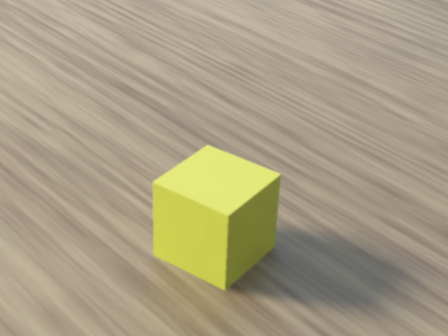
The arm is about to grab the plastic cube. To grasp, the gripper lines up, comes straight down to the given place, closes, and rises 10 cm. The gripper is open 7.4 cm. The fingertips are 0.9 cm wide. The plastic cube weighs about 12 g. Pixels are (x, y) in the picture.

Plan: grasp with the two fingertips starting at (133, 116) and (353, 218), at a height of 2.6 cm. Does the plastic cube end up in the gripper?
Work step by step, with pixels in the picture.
Way in: clear.
Between the pads: nothing. They close 0.2 cm short of it.
Answer: No.
